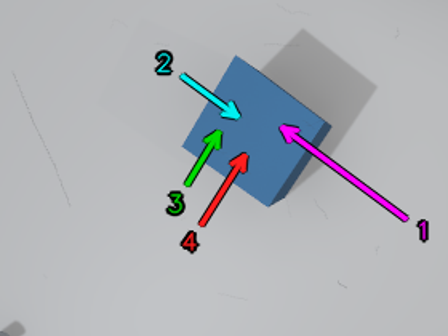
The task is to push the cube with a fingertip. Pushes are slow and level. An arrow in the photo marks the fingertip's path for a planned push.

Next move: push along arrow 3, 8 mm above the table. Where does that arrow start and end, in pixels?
From (187, 184) to (218, 133)

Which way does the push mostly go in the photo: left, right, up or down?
up

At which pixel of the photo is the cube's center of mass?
(263, 135)

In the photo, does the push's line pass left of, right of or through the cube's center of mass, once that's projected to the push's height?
Left of it

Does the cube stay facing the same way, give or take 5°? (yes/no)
no
